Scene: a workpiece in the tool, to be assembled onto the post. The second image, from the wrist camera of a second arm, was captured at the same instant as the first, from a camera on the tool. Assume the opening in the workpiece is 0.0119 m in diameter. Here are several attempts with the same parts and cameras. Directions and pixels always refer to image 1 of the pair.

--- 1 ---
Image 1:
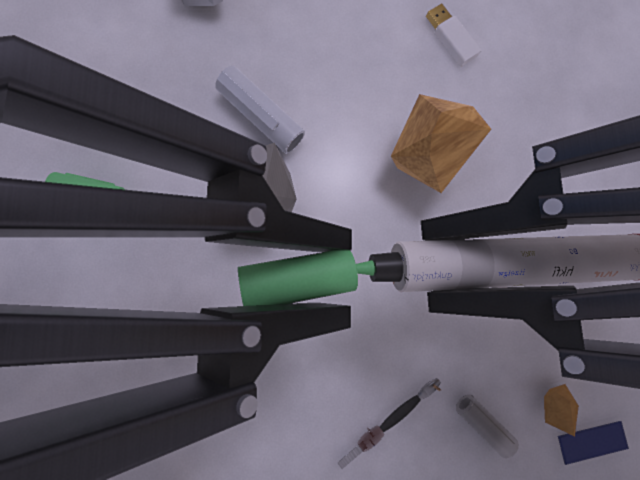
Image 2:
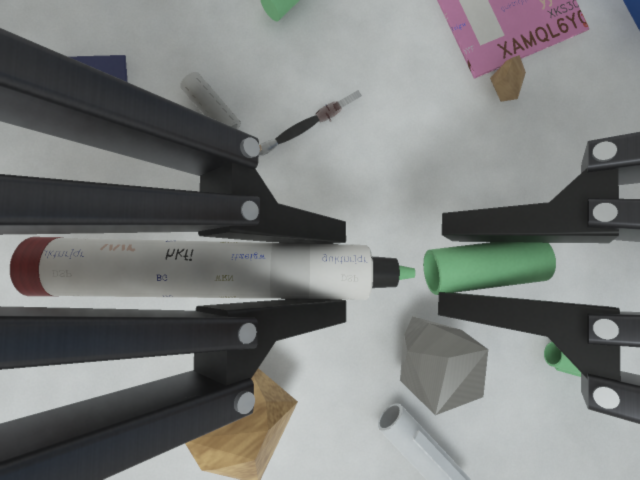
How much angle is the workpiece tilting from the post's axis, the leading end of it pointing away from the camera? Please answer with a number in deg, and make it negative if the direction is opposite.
1
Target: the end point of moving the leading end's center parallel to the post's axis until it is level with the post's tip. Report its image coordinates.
(360, 268)
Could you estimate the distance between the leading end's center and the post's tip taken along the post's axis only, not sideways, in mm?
3.0

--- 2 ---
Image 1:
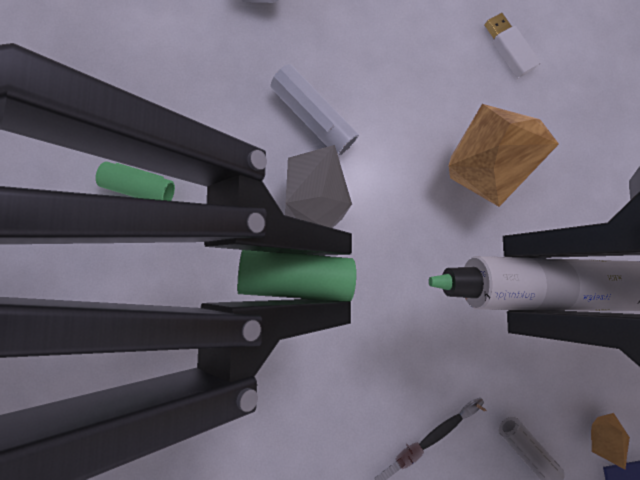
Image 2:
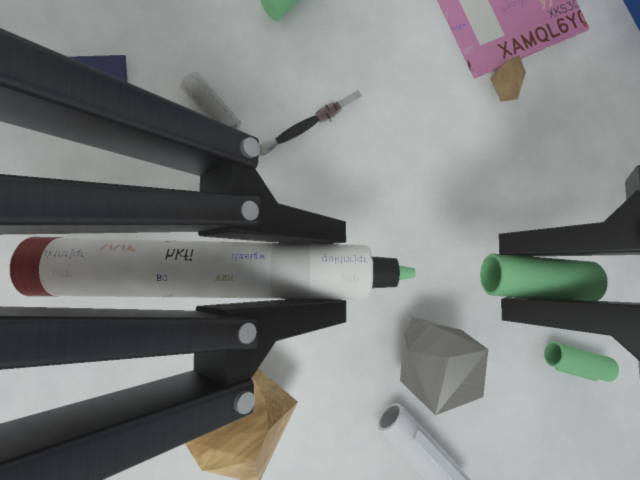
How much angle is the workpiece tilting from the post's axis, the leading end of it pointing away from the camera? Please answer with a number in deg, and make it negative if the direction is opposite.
0
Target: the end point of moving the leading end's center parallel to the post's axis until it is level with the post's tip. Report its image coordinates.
(429, 281)
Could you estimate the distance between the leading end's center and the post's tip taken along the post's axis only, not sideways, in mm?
26.5
